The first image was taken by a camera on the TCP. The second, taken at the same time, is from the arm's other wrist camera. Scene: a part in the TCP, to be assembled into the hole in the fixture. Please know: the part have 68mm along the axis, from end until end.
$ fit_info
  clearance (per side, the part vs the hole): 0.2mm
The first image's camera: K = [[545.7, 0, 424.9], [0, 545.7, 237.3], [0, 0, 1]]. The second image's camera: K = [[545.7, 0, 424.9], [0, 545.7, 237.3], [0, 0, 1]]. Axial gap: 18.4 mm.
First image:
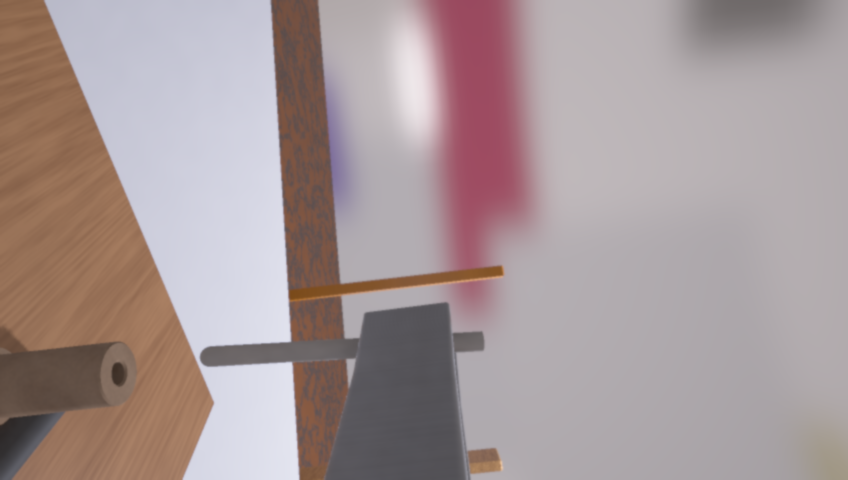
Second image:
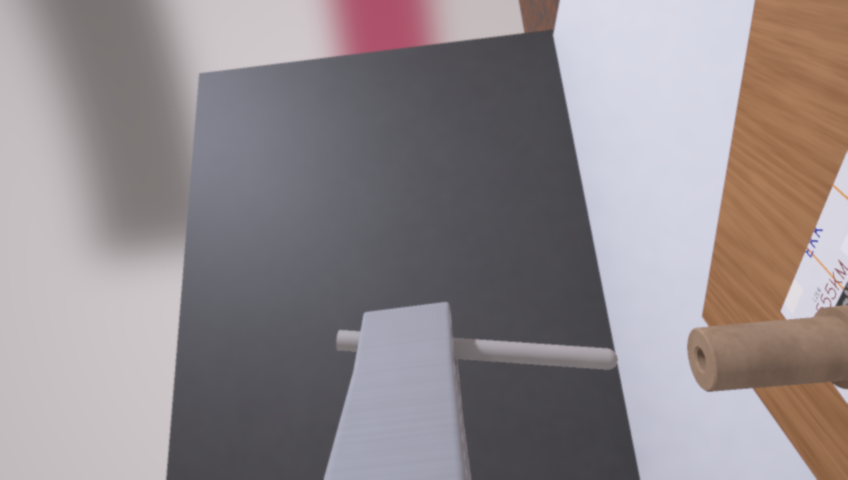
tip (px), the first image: (200,357)
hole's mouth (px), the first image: (119,373)
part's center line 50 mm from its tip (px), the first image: (410,345)
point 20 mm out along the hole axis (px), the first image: (203,363)
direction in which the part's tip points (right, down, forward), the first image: [-0.99, 0.04, -0.10]
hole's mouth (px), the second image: (700,359)
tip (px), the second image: (617,359)
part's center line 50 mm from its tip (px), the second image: (410,345)
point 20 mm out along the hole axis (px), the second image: (613,367)
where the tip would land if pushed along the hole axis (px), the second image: (695,352)
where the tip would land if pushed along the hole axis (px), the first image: (124,365)
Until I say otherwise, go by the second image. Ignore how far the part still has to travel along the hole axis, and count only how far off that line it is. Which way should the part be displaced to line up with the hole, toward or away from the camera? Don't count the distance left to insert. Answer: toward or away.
toward
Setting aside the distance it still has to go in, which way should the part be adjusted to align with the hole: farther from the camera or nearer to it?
Nearer
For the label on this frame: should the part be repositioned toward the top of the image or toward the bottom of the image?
Bottom
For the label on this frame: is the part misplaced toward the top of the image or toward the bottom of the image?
Top
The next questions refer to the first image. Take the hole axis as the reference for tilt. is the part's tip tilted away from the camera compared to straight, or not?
no
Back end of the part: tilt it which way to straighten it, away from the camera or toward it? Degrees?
Toward the camera, 9°
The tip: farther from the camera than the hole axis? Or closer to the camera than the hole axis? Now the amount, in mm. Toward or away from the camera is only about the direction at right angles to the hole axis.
farther, 2 mm
